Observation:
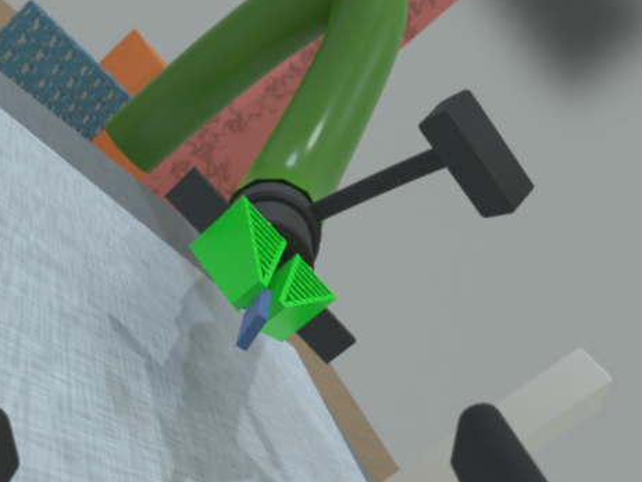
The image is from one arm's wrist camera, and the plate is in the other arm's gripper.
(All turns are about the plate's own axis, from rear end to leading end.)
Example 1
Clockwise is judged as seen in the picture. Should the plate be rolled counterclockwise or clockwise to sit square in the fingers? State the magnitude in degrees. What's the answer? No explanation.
Clockwise, 15°
